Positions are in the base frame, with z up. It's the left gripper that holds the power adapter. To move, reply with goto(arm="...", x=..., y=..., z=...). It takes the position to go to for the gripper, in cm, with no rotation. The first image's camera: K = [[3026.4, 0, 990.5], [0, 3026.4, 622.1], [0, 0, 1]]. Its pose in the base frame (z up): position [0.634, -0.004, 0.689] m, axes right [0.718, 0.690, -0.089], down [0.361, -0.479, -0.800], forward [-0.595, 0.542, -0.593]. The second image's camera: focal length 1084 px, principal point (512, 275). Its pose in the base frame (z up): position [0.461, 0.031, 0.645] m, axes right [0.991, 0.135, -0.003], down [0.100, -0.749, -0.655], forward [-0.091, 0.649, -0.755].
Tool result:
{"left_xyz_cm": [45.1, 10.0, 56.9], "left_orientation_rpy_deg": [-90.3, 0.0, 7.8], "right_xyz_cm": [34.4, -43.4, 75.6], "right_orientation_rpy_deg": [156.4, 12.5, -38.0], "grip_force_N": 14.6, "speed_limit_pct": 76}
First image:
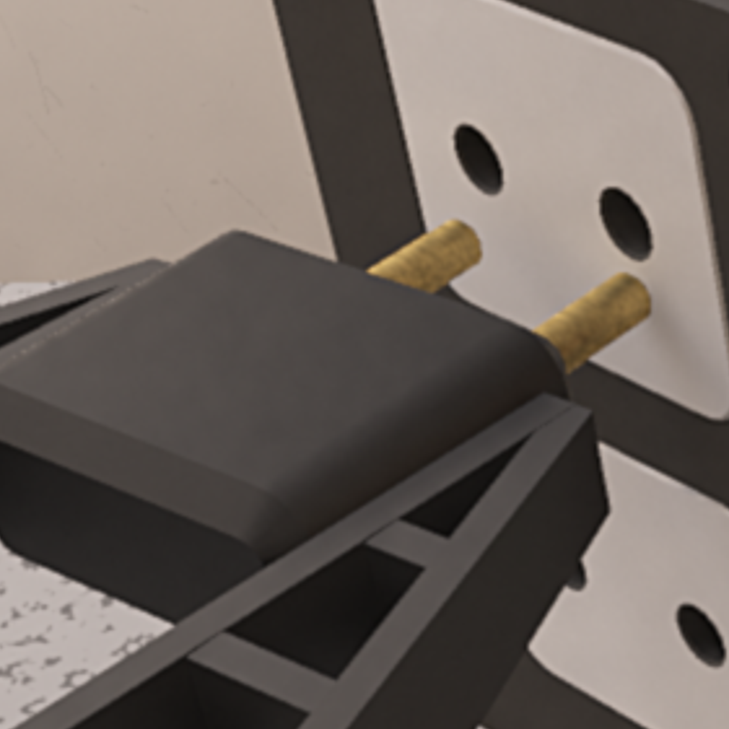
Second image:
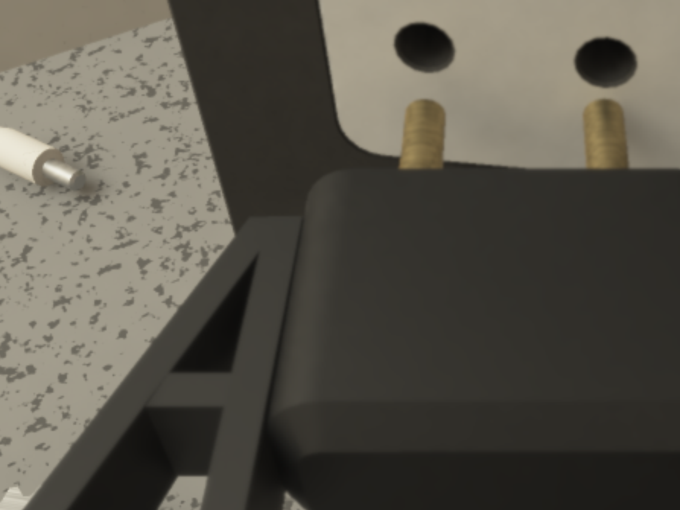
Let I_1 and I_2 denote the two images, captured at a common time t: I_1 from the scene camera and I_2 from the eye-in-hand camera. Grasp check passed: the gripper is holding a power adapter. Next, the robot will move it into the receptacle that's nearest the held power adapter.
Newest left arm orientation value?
[-90.3, 0.0, 7.8]

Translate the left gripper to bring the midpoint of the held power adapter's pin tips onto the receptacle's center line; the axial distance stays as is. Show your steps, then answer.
Now at [45.1, 10.0, 56.9]
Move by [0.0, 0.0, 0.6]
x: 45.1 + 0.0 = 45.1
y: 10.0 + 0.0 = 10.0
z: 56.9 + 0.6 = 57.5
=> goto(arm="left", x=45.1, y=10.0, z=57.5)
